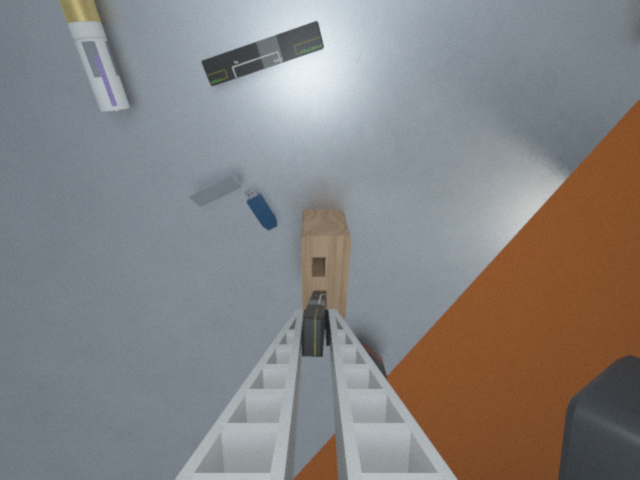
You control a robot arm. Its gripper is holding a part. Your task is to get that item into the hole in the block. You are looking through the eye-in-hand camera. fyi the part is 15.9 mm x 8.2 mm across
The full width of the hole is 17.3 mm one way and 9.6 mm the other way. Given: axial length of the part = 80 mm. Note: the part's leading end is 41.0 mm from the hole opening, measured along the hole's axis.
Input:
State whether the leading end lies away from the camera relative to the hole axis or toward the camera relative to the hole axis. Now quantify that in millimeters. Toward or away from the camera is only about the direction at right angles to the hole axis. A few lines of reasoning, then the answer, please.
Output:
Leading end at (320, 302), hole at (318, 267)
Gap along the axis ≈ 41.0 mm
Pushed straight in, it lands at (318, 268)
Its miss has a component of 0.2 px away from the camera
Scale that way ≈ 1.13 px/mm
Offset = 0.2 / 1.13 = 0.2 mm
So: 0.2 mm away

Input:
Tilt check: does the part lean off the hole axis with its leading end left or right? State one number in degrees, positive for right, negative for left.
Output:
3

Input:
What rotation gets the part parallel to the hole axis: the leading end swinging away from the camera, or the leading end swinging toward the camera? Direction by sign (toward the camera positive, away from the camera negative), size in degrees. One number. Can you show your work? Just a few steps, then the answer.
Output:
If it were straight, the part would be seen about 39° from end-on
It's seen about 10° from end-on
Its back end leans 39 - 10 = 29° toward the camera, so its leading end points away from the camera
So: 29

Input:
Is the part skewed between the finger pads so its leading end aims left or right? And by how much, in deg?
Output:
3° right

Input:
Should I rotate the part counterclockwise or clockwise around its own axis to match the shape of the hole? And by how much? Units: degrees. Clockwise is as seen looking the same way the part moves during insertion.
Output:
1° clockwise
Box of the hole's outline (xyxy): [312, 257, 325, 277]
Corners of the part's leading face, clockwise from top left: (315, 291), (325, 291), (325, 314), (314, 313)
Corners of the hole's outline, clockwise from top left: (312, 257), (325, 257), (324, 277), (312, 277)
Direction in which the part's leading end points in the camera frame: [0.05, 0.01, 1.00]
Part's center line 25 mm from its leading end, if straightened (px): (321, 330)
